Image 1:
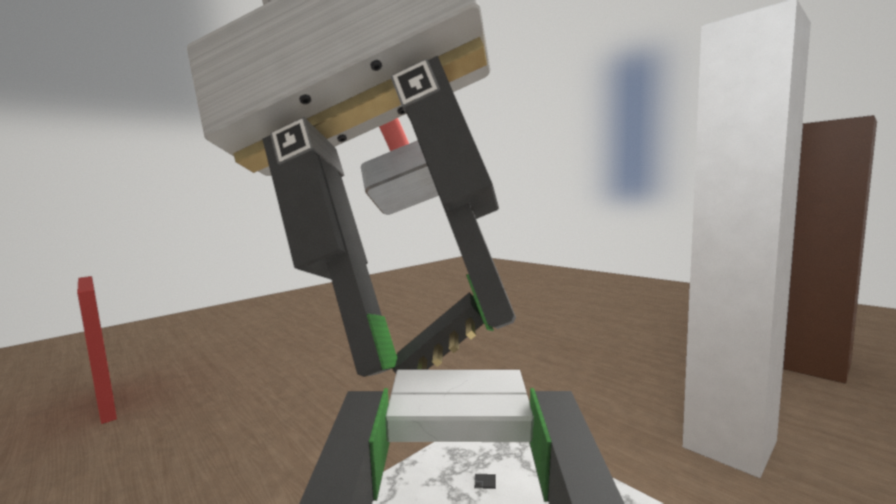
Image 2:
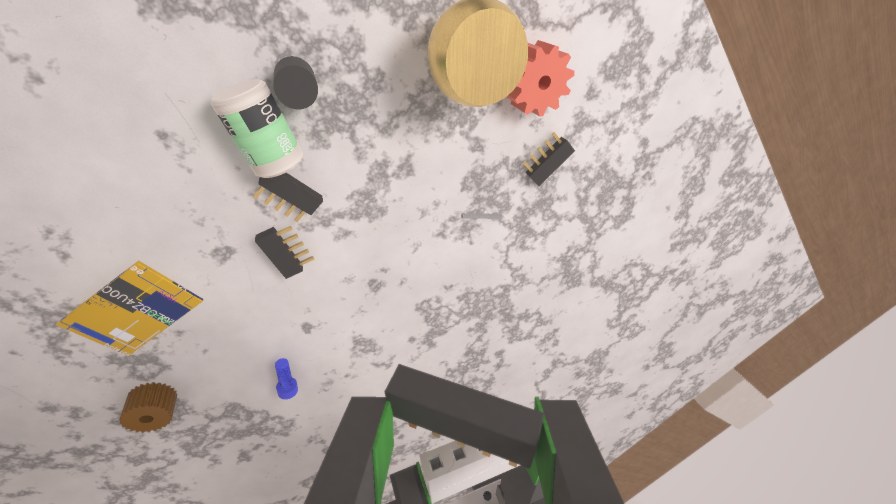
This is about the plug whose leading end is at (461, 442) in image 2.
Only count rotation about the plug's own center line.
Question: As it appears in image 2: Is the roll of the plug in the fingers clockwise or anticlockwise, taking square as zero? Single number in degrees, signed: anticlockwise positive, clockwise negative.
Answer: -19.2

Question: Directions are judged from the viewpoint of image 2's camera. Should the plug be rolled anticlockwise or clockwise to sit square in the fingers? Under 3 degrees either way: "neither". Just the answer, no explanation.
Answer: Anticlockwise

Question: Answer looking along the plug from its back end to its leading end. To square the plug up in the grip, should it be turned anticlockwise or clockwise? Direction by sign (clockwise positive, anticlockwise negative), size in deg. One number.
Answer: -19.2
